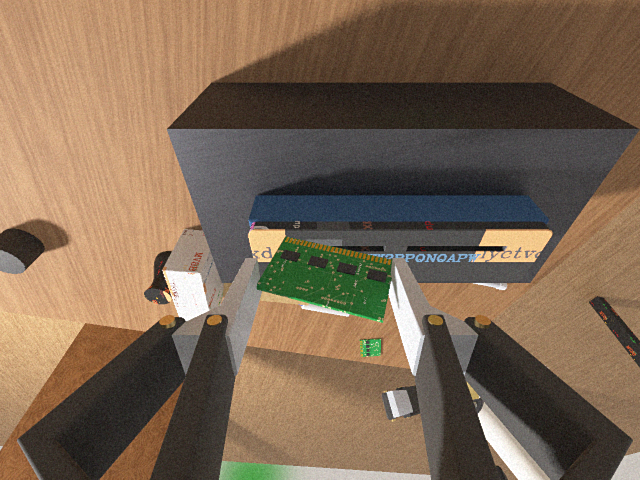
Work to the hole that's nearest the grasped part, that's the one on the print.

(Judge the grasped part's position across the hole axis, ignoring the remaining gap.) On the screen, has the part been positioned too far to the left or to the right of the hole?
It has been positioned too far to the right.
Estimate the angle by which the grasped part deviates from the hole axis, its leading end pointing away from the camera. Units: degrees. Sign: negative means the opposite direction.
-1
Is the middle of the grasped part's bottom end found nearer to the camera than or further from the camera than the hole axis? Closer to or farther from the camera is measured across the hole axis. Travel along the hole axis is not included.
nearer
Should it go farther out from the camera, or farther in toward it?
Farther out from the camera, 21.8 mm.
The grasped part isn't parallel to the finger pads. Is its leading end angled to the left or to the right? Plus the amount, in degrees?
17° right
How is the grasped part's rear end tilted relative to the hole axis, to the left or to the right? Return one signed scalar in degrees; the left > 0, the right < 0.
17
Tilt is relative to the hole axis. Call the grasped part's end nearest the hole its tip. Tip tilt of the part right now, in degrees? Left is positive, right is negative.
-17°
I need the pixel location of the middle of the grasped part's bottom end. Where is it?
[338, 248]
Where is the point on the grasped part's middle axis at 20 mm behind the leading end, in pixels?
[326, 278]
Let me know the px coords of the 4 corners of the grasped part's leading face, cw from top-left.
[286, 236], [393, 259], [393, 261], [287, 238]
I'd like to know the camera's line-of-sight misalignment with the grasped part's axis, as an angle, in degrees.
47
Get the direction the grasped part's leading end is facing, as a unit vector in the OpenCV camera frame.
[0.30, -0.67, 0.68]
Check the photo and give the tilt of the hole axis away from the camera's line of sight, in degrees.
44
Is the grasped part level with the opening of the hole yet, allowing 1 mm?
no
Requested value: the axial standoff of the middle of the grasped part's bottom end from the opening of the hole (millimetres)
22.5
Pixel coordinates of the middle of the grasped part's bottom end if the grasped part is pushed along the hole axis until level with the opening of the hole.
[336, 220]
